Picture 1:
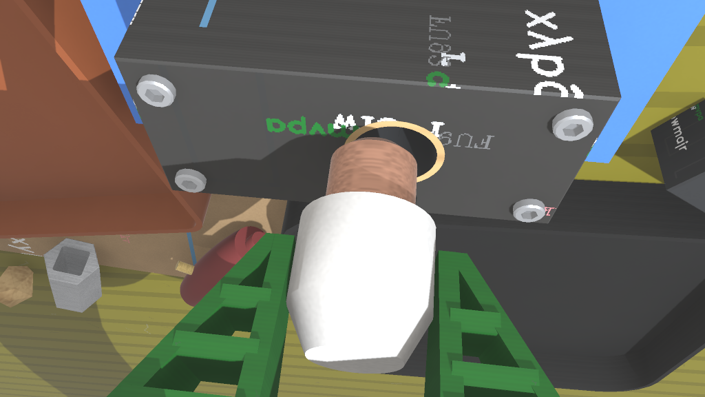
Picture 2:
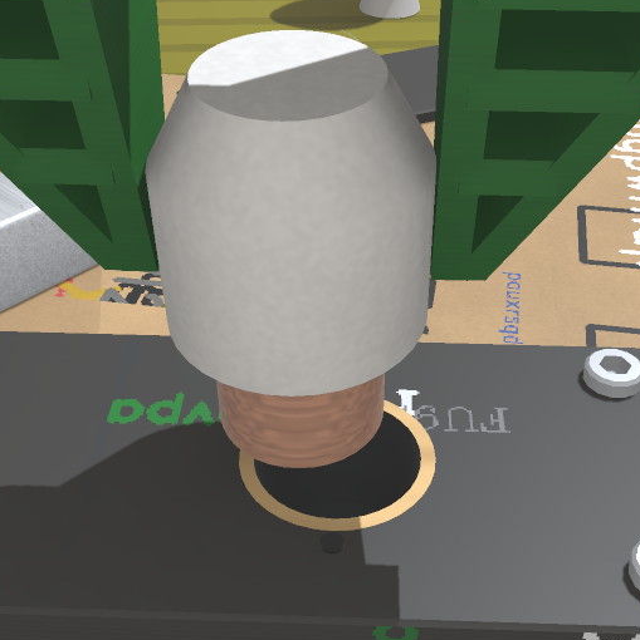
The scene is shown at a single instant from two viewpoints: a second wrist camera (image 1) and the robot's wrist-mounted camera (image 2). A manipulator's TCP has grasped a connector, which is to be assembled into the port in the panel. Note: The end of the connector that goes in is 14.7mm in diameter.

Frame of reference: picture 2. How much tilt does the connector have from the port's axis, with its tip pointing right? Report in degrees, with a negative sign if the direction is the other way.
1
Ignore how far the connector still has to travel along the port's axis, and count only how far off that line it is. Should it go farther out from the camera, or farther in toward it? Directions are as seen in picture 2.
Farther in toward the camera, 2.2 mm.
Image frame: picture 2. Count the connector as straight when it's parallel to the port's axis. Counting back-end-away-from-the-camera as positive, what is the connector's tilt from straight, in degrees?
-3 degrees
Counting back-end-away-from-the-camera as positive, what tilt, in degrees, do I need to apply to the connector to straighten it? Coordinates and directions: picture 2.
3 degrees
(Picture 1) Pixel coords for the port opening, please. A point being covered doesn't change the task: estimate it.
(393, 155)
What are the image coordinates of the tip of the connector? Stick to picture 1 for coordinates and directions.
(374, 155)
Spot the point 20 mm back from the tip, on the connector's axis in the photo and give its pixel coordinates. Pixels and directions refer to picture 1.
(364, 261)
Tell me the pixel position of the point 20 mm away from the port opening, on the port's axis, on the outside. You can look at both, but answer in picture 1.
(386, 255)
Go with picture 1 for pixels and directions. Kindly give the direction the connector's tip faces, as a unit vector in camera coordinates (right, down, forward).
[0.10, -0.85, 0.51]
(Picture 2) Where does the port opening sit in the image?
(337, 456)
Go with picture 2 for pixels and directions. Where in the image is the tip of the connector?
(302, 423)
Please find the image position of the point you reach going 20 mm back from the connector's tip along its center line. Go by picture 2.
(295, 246)
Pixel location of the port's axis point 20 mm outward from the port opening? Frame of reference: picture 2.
(337, 274)
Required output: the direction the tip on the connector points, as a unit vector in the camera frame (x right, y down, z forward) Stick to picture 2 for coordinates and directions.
[0.00, 0.78, 0.63]
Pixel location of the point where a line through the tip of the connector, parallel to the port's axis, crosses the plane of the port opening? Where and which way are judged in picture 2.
(303, 439)
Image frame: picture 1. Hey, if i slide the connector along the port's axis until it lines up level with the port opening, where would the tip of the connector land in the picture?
(375, 146)
